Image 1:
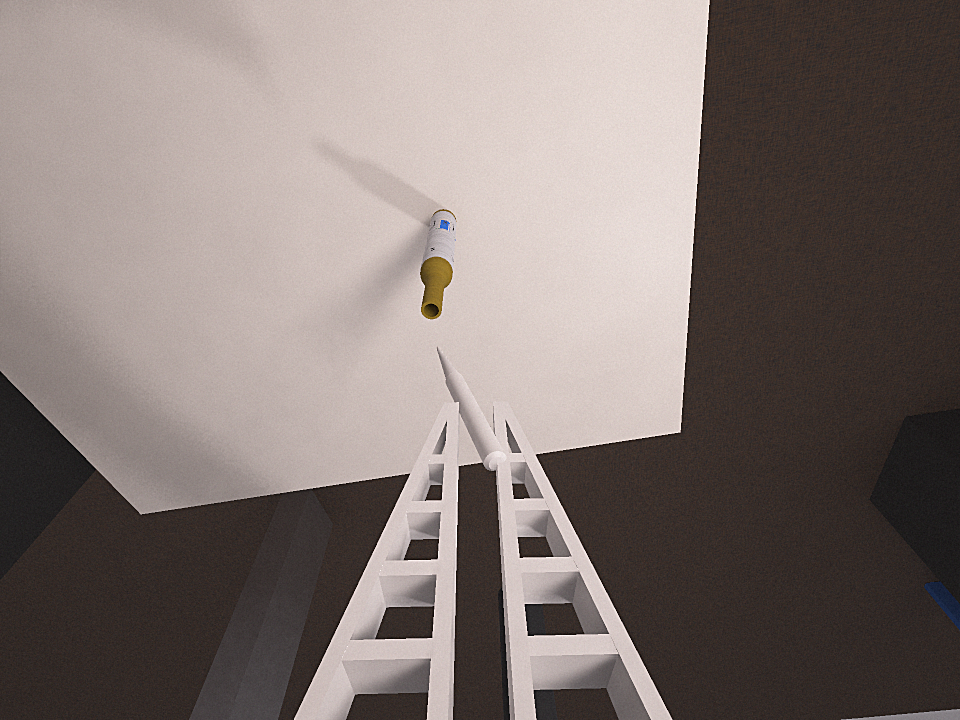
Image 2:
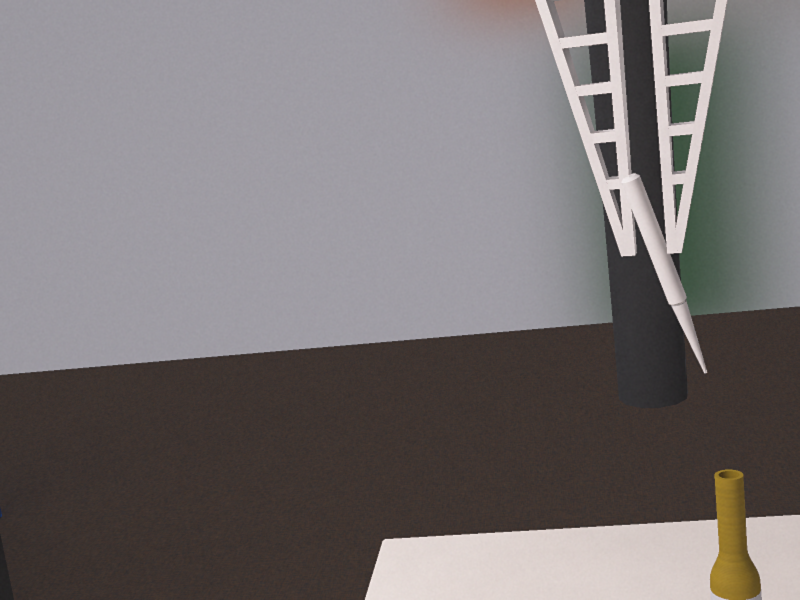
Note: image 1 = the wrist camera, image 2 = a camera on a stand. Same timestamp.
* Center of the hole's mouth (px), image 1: (431, 310)
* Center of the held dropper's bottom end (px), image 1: (437, 347)
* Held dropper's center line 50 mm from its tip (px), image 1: (473, 417)
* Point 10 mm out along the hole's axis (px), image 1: (429, 321)
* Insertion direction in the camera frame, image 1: [-0.02, -0.57, 0.82]
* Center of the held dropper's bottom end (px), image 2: (705, 372)
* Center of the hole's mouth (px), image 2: (728, 474)
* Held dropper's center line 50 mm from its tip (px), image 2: (653, 237)
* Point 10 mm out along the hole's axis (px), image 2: (727, 447)
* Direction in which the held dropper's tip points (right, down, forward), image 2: [0.41, 0.88, 0.24]
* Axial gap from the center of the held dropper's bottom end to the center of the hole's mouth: 37.9 mm
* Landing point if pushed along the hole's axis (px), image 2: (712, 479)
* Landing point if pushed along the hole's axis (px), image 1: (442, 300)

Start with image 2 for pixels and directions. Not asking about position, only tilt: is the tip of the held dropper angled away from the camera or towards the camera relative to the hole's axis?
Away

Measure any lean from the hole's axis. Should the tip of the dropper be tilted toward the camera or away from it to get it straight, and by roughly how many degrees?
Toward the camera, 8°

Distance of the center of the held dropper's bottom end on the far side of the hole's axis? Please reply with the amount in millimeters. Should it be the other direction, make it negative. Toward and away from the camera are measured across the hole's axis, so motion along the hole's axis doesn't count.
-4.4

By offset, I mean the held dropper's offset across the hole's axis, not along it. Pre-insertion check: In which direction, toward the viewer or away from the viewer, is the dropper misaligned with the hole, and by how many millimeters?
Toward the viewer, 4.4 mm

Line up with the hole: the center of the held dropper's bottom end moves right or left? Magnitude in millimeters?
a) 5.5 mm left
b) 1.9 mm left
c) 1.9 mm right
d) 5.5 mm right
d

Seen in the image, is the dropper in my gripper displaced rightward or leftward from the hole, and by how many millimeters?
Leftward, 5.5 mm

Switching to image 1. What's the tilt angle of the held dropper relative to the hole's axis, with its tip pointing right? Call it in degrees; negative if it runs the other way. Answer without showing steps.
-14

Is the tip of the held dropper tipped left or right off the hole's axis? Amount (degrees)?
Left, 14°

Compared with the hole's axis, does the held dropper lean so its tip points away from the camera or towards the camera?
Away
